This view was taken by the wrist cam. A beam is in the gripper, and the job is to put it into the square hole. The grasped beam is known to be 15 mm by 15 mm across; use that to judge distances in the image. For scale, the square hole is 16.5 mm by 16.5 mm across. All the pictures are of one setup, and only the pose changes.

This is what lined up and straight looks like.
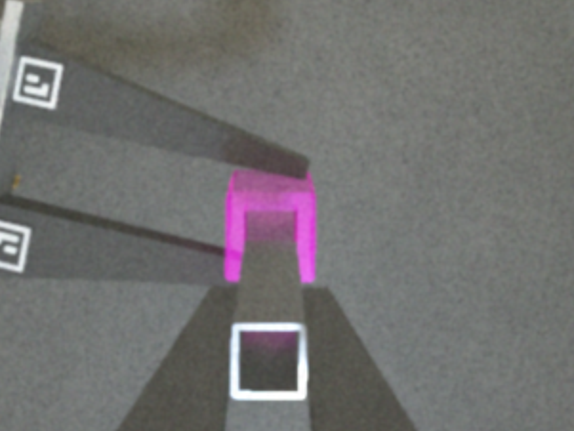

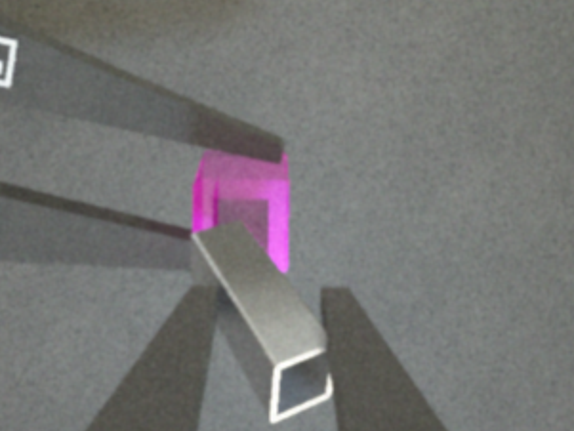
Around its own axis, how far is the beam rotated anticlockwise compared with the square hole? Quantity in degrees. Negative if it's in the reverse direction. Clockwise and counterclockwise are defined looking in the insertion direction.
0
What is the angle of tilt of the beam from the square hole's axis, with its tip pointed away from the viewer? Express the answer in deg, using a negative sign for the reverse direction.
-9
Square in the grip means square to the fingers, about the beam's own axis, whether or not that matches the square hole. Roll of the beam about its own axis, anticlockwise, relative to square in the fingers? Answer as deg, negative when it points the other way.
-3
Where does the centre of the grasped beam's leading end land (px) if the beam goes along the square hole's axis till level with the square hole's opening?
[221, 226]
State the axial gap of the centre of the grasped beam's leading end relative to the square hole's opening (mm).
13.8

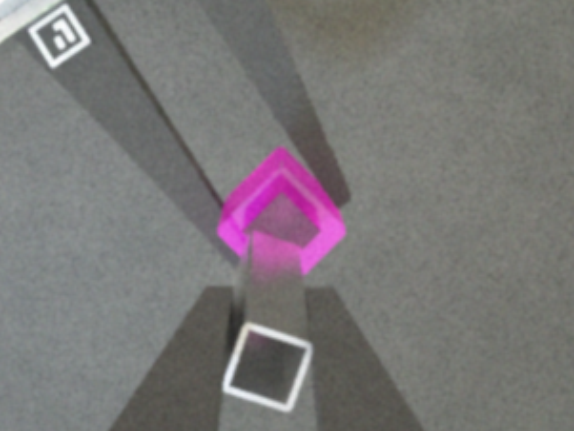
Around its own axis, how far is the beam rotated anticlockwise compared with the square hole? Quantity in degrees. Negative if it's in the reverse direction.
26
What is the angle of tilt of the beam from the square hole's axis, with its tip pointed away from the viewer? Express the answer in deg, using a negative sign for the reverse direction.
-2
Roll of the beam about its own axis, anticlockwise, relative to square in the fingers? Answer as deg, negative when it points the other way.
-19
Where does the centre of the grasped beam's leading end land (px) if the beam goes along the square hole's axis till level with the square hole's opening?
[267, 245]
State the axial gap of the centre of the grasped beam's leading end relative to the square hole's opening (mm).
12.9

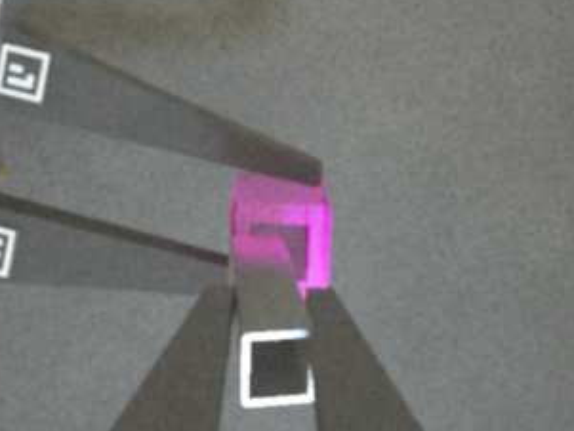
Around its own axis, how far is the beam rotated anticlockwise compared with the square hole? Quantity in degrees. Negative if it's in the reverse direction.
1
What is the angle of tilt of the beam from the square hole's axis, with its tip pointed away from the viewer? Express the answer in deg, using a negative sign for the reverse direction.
0
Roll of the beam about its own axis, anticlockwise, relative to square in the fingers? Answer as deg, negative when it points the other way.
0
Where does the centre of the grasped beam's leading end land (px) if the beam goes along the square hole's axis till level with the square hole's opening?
[256, 256]
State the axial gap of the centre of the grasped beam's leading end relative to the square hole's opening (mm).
3.7

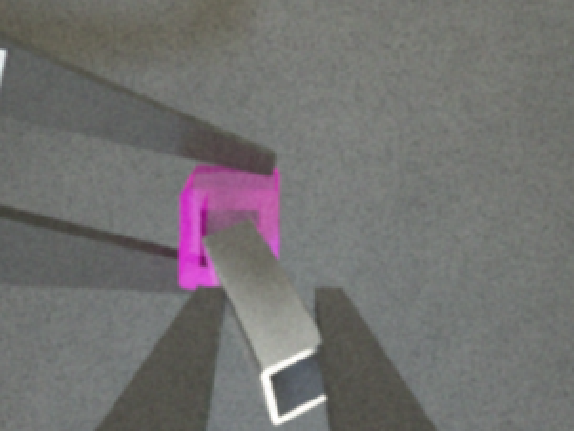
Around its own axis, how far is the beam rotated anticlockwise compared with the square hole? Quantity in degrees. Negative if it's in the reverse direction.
14
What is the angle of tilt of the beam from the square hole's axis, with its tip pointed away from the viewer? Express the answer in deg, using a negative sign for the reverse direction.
-12
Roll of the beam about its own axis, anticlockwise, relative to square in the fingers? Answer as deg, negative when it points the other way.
11
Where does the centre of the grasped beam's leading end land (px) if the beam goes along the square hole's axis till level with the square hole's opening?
[234, 242]
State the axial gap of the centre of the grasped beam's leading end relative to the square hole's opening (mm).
5.5
